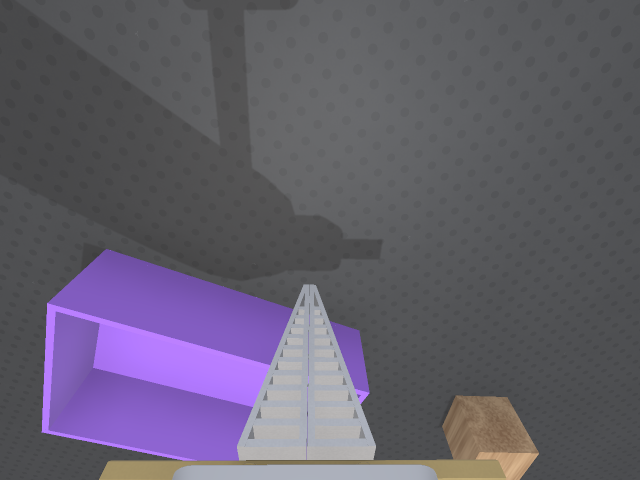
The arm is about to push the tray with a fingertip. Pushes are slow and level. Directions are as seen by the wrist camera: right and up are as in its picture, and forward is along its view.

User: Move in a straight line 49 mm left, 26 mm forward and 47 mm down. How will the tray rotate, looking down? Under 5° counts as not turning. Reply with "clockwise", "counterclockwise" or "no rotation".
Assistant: no rotation

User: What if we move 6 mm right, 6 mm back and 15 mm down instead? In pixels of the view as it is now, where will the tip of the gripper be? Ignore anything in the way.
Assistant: (319, 322)

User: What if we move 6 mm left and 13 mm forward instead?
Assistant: (300, 290)

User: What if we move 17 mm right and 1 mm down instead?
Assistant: (338, 295)

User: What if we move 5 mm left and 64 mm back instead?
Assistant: (291, 321)

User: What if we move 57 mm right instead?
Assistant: (407, 293)

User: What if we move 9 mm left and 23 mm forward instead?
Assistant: (296, 288)
